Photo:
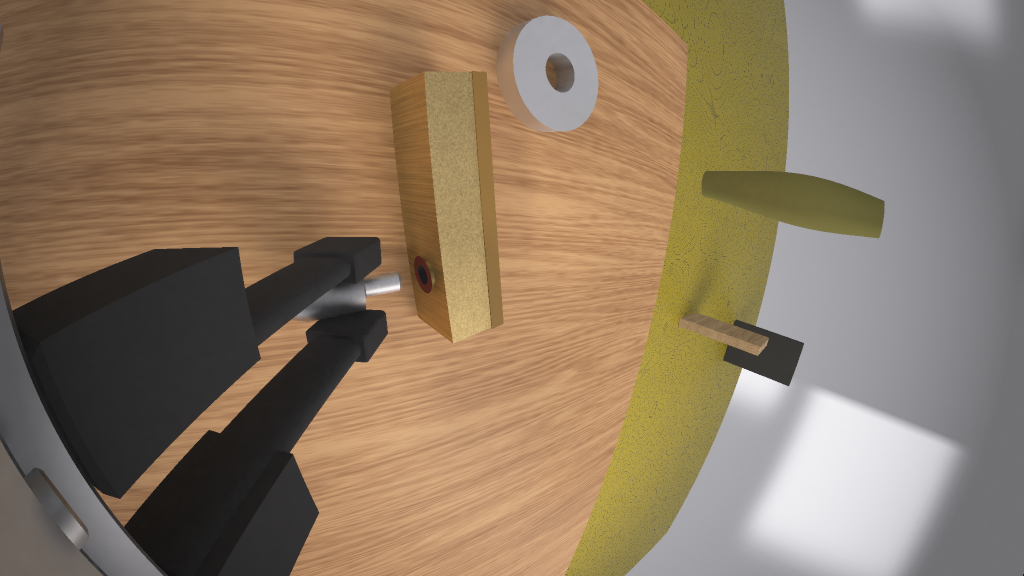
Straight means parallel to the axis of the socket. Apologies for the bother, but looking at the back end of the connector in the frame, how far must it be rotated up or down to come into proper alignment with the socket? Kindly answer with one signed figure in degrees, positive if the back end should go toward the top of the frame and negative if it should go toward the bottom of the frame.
-6.6°
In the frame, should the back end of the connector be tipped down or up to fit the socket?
down
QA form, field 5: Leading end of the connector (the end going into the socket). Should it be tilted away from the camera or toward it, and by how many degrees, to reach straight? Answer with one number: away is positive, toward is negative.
5.8°
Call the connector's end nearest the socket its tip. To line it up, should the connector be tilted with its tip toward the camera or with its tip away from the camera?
Tilt it 5.8° with its tip away from the camera.
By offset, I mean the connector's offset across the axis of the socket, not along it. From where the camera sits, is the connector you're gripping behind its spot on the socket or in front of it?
In front
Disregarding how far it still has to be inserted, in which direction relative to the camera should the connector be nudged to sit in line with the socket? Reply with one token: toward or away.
away
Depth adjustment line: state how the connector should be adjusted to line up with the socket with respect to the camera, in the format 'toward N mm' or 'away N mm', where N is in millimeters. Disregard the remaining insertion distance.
away 2.4 mm
